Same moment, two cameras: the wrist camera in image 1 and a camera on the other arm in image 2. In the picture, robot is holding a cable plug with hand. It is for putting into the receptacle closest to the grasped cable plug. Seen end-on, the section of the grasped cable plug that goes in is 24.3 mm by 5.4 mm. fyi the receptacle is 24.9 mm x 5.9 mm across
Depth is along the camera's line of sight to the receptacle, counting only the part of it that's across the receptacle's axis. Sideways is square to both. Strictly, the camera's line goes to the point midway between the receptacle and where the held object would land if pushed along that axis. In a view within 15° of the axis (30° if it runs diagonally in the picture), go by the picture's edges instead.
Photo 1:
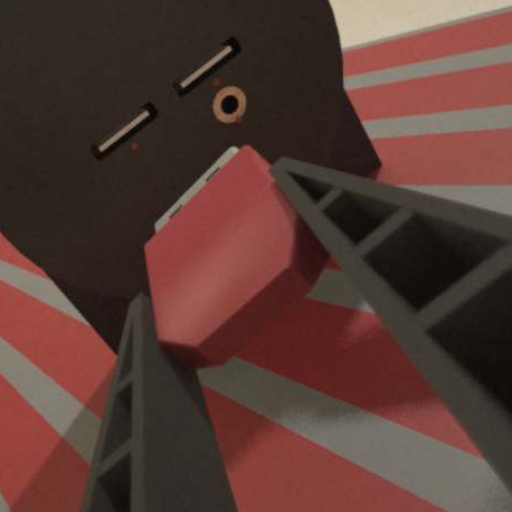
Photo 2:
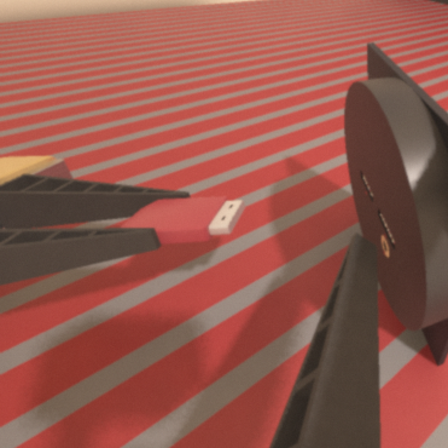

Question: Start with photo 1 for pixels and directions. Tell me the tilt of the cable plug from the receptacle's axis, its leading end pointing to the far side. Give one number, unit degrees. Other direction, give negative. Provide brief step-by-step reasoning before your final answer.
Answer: Leading end at x=200, y=194
30 mm back along its center line: x=226, y=256
If it were straight, that would be at x=263, y=234
The difference has a component of 16.7 px to the near side
At about 5.22 px/mm, that's 16.7 / 5.22 = 3.2 mm
Its rear end leans asin(3.2 / 30) = 6° that way, so its leading end points to the far side
So: 6
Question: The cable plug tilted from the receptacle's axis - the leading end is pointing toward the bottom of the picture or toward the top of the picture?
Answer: Up
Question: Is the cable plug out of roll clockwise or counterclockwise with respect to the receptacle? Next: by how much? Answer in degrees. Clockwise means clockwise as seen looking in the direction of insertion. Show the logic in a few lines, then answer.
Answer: Across its leading end, its midline runs from x=161, y=233 to x=242, y=152
Matched to the receptacle, that would run from x=152, y=224 to x=250, y=162
So it's rolled about 14° counterclockwise
So: 14° counterclockwise
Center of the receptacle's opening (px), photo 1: x=124, y=131
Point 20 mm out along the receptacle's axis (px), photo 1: x=140, y=140
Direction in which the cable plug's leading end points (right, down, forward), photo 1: [0.00, -0.46, 0.89]
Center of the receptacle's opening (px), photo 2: x=366, y=185
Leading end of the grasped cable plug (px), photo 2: x=237, y=216
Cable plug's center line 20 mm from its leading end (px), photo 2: x=196, y=218
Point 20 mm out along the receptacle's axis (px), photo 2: x=331, y=192
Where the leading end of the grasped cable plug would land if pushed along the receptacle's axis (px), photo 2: x=365, y=186
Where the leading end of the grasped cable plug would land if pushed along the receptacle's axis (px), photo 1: x=124, y=146
